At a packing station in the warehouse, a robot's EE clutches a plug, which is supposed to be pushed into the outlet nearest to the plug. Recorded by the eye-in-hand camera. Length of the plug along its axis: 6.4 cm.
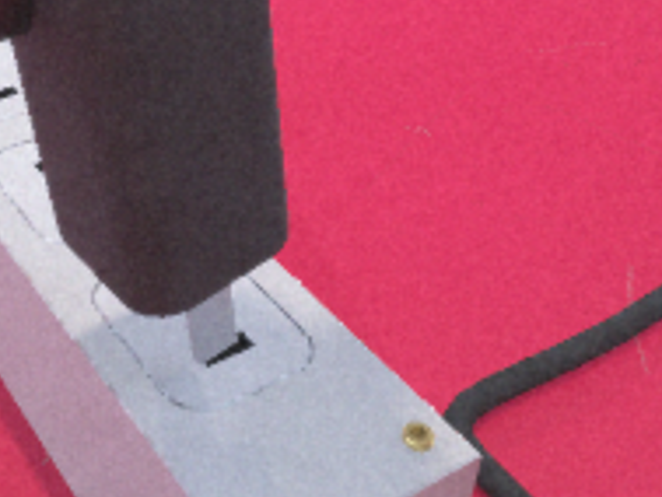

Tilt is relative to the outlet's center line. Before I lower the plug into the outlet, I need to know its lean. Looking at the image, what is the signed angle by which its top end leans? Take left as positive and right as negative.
8°
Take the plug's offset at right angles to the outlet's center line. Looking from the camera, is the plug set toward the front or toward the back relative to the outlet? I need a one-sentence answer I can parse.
It is set toward the front.
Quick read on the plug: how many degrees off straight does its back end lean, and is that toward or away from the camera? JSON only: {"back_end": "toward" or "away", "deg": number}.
{"back_end": "toward", "deg": 5}
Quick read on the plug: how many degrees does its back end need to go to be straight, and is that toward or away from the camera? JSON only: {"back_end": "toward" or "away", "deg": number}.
{"back_end": "away", "deg": 5}
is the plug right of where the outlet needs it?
no
